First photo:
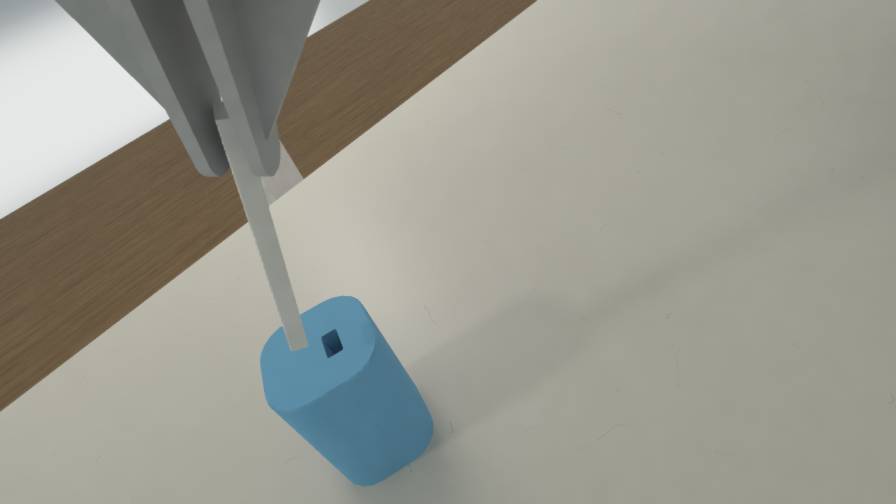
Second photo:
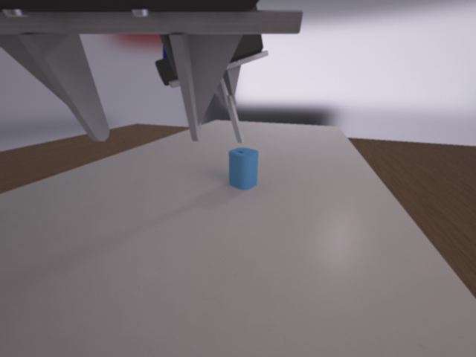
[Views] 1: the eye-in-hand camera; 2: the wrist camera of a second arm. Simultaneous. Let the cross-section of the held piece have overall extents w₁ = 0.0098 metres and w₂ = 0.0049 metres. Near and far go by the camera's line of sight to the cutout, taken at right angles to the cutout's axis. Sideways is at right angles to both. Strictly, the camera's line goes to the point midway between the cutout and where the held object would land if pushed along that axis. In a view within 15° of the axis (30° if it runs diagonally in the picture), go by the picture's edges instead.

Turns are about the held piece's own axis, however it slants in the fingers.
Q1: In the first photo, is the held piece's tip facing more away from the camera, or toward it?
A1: Away
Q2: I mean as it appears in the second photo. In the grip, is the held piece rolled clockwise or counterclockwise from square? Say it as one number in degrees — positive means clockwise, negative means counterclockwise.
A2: -25
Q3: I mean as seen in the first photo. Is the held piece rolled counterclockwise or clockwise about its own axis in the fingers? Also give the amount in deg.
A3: 25 degrees counterclockwise
